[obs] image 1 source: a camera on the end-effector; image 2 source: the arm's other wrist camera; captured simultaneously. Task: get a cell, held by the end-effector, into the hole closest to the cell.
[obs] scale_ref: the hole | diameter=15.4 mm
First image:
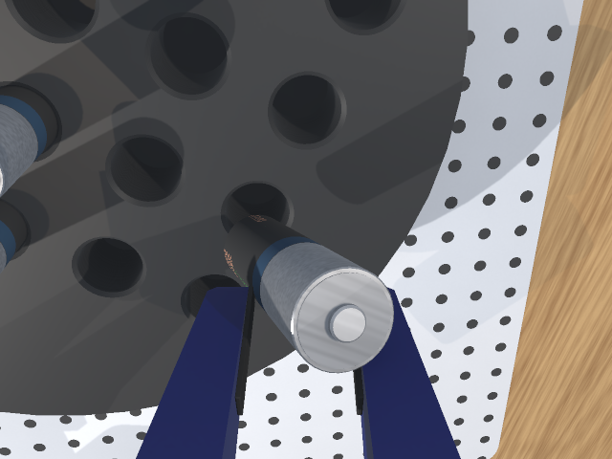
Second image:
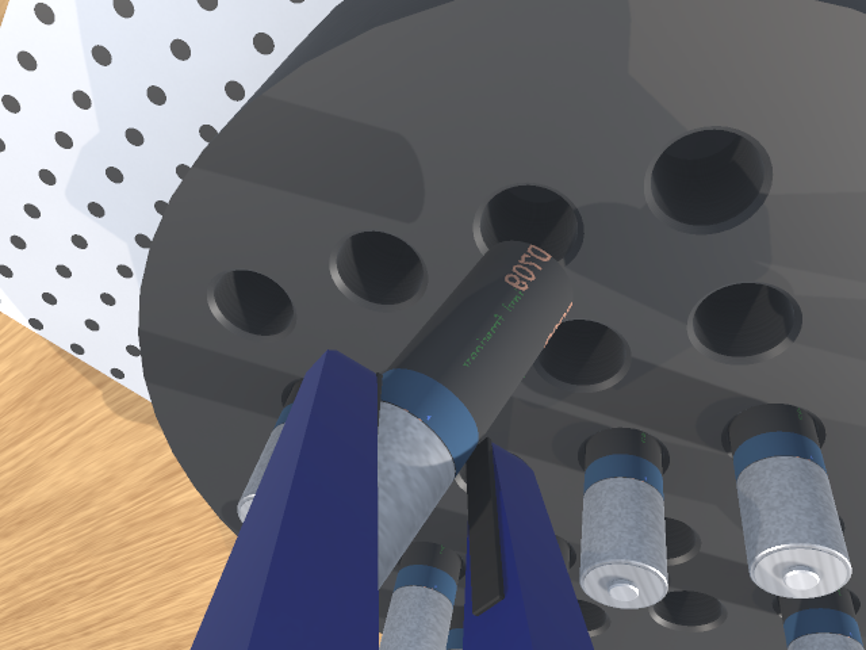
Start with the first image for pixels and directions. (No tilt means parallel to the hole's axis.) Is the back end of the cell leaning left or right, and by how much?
Right, 12°
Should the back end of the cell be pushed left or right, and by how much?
Left, 12°
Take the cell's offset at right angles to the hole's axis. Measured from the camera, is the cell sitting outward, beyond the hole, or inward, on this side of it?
Outward
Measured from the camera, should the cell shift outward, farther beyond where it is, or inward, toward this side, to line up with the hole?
Inward
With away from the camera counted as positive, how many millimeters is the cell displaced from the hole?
1.2 mm
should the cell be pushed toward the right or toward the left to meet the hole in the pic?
toward the right
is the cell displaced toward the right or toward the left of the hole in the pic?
toward the left
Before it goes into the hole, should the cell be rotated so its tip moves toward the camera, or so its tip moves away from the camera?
It should be rotated so its tip moves toward the camera.
